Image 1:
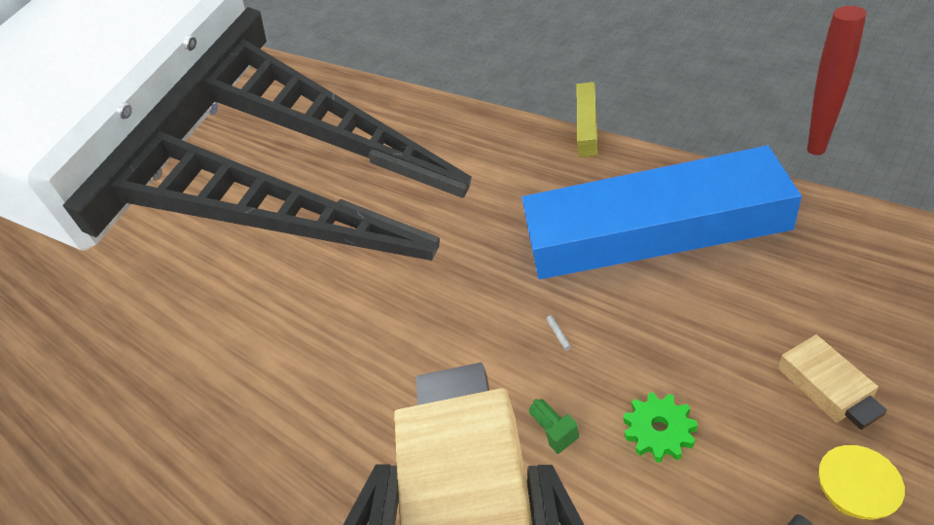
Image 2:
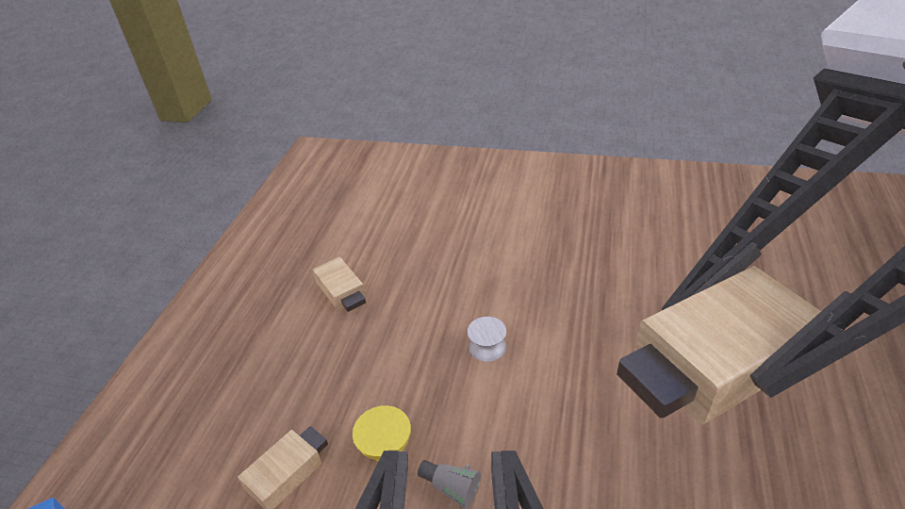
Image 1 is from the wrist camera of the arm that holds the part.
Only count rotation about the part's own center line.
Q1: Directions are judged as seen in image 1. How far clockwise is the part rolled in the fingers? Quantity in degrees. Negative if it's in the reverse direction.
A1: -12

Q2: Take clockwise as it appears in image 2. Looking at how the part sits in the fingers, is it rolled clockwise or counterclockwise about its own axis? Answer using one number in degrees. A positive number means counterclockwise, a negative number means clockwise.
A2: -12
